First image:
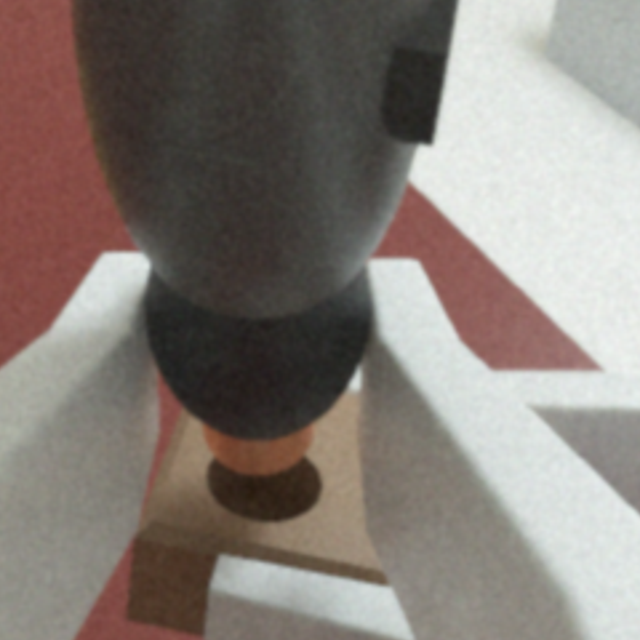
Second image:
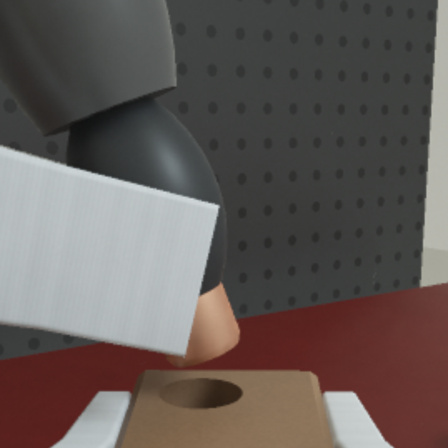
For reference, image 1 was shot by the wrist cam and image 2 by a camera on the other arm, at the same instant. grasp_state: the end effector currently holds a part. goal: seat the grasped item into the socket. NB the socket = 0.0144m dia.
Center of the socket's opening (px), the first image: (264, 479)
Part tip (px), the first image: (259, 431)
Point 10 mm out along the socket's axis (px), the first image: (274, 418)
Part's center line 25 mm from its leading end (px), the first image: (258, 315)
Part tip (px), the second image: (206, 352)
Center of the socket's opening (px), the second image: (200, 392)
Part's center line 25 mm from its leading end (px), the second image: (149, 210)
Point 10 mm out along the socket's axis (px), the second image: (199, 337)
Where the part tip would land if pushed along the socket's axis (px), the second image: (206, 389)
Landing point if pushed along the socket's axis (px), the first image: (252, 472)

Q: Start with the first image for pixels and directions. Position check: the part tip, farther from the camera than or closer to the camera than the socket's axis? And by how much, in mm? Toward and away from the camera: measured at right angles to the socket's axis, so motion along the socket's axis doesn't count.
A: 1.0 mm farther

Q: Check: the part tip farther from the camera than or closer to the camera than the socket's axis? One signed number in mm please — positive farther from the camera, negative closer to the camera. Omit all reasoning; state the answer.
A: 1.0

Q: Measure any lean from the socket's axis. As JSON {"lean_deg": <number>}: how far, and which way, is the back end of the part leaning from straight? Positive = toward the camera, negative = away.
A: {"lean_deg": 20}

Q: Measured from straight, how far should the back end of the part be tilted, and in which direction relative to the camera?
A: 20°, away from the camera

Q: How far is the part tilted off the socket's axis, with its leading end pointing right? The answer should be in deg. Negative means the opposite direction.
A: 5

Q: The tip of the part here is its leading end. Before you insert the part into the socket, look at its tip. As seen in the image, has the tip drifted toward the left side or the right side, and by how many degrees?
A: The right side, 5 degrees

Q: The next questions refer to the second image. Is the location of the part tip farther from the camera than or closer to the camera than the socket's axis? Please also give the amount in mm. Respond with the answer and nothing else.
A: 1.6 mm farther

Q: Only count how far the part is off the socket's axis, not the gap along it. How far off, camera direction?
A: 1.6 mm too far from the camera.

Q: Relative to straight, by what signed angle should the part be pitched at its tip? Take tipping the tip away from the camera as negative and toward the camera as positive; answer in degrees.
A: -4°

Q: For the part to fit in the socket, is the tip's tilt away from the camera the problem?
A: No
